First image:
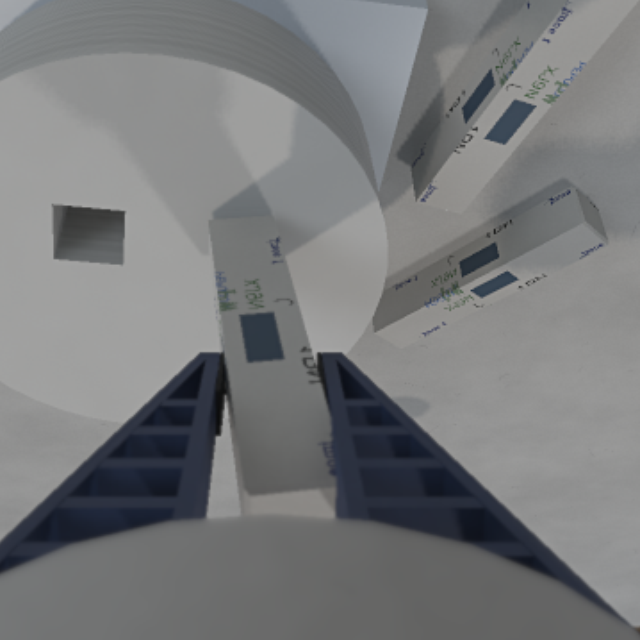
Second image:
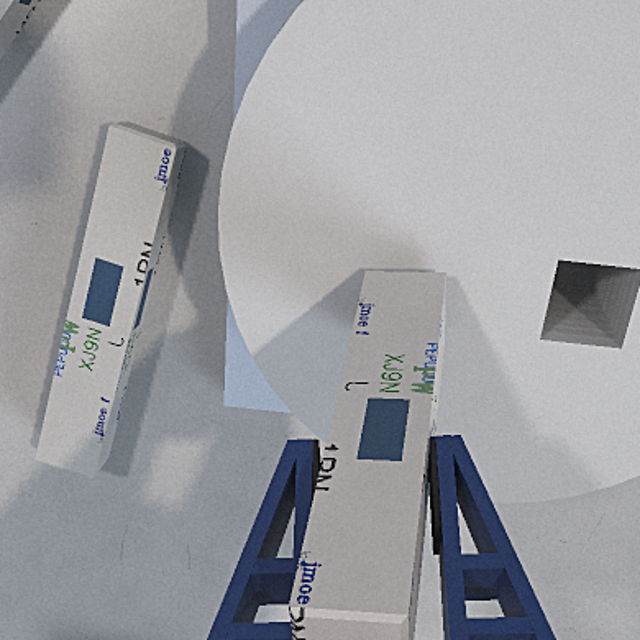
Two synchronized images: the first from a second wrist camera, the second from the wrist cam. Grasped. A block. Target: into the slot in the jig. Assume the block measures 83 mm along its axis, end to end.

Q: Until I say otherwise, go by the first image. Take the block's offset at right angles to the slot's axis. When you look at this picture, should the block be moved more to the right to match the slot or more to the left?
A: left
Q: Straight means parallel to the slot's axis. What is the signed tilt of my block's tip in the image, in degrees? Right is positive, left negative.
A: -4°
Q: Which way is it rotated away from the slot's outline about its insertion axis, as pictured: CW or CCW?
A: CCW
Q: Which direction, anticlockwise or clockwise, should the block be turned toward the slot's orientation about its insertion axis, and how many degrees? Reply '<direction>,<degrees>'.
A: clockwise,8
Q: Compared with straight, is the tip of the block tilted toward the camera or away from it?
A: The tip is tilted 10° away from the camera.
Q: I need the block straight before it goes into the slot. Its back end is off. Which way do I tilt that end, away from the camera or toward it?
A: Away from the camera.
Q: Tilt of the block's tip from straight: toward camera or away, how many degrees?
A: Away, 10°
